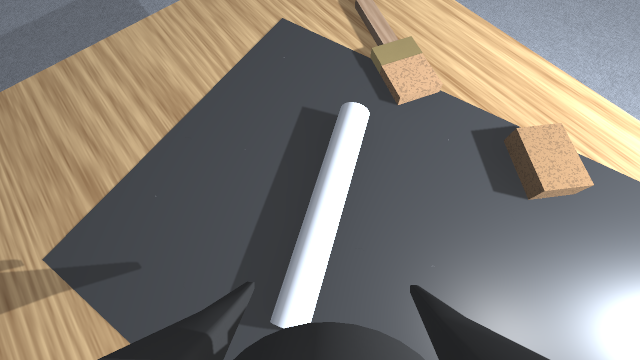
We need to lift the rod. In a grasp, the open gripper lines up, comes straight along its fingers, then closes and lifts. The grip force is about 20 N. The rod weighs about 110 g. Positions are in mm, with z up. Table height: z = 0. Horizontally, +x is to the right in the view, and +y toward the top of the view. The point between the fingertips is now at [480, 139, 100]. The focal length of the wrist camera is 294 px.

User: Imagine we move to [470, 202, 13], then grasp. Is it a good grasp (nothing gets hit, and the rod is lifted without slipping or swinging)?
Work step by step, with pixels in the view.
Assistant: Open fingertips: [274, 213] and [364, 214]
Their height above the table: 13 mm
Way in: clear.
The fingers overlap it by 19 mm from their tips.
Width at the pads: 30 mm
Once gripped, the pads press on it about 15° from head-on.
Weight: about 110 g
Center of mass: [326, 204]
The pads can hold that.
Answer: Yes.

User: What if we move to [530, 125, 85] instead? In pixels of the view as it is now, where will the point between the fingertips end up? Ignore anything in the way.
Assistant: [429, 318]

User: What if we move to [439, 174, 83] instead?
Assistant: [260, 226]

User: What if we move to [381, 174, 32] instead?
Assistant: [201, 243]

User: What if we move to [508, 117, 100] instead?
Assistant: [394, 339]
